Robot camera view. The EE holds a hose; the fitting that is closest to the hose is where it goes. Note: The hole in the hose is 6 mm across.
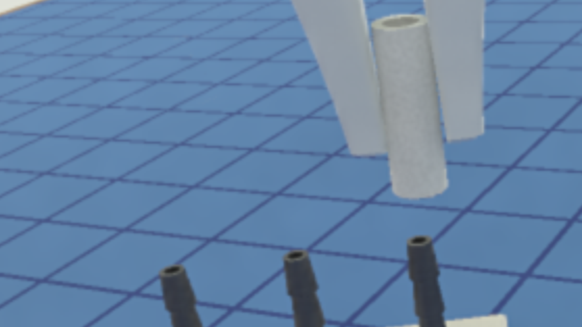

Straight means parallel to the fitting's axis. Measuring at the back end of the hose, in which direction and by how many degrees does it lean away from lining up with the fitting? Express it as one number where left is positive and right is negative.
-2°
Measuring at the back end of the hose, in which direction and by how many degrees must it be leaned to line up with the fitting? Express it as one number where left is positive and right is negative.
+2°
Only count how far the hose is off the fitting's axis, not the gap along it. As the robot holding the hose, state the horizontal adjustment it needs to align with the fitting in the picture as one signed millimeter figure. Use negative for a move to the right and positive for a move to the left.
+2 mm
